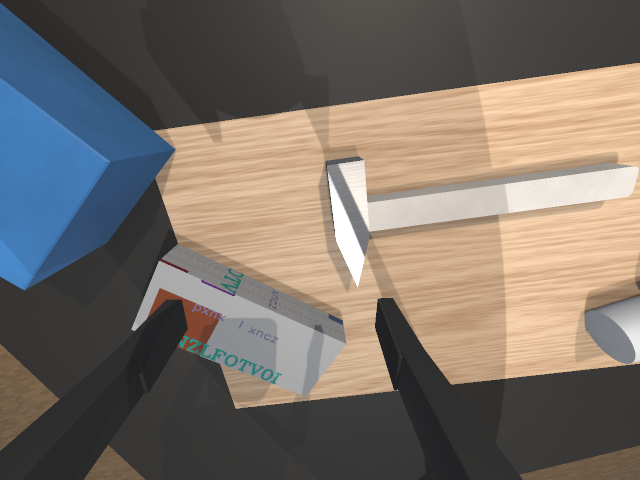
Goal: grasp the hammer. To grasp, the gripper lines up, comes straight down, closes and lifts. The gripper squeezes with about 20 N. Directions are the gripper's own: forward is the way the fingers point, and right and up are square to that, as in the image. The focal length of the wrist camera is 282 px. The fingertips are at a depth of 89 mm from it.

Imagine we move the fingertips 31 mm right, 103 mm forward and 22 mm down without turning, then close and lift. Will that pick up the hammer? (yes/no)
yes

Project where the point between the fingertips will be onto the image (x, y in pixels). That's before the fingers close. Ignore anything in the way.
(343, 246)

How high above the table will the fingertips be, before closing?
6 mm

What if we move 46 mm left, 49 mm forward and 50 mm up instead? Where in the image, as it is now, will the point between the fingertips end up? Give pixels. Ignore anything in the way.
(175, 138)

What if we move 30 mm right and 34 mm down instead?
(369, 389)

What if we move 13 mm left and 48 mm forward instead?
(263, 250)

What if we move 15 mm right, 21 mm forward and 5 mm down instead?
(326, 289)

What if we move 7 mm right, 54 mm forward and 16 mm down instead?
(308, 273)

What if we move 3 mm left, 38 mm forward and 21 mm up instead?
(281, 213)

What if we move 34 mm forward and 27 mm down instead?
(291, 315)

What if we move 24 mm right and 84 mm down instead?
(346, 474)
